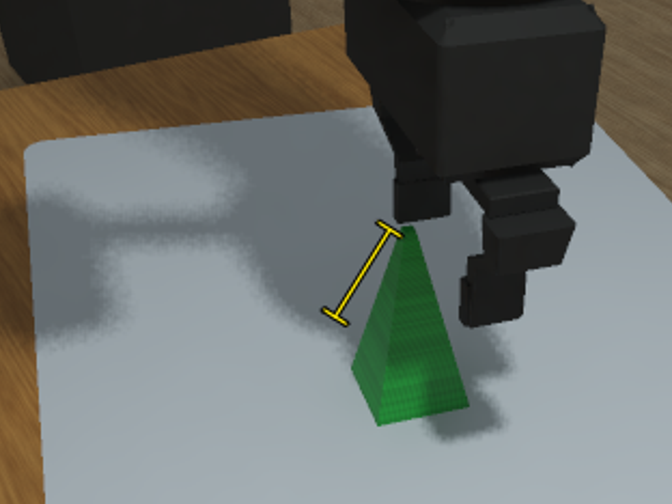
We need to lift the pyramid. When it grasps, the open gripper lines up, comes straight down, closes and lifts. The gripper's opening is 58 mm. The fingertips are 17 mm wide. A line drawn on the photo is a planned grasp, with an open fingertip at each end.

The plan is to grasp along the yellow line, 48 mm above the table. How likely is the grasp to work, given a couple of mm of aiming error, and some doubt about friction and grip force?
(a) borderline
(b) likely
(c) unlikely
c
